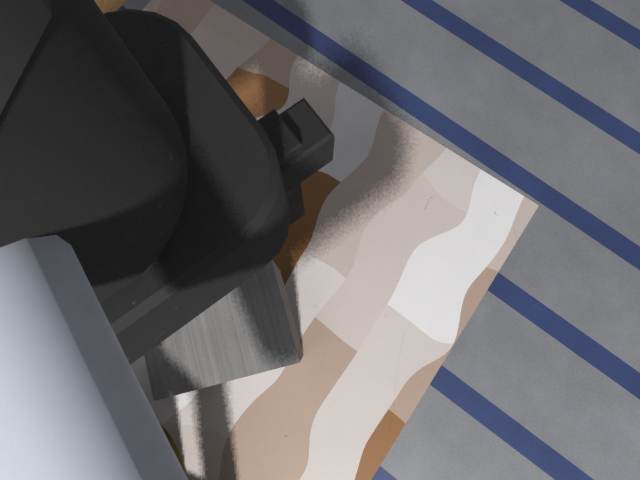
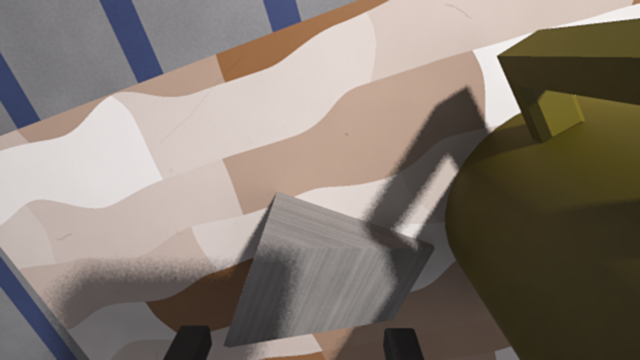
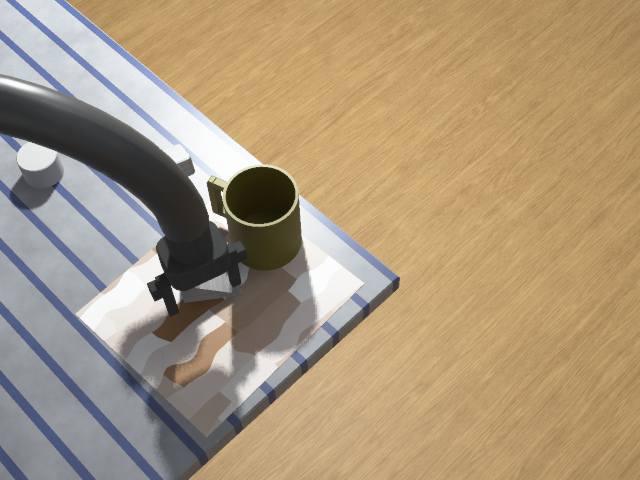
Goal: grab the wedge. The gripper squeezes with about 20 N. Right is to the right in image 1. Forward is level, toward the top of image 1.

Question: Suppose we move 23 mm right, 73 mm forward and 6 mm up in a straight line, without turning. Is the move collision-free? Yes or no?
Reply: Yes
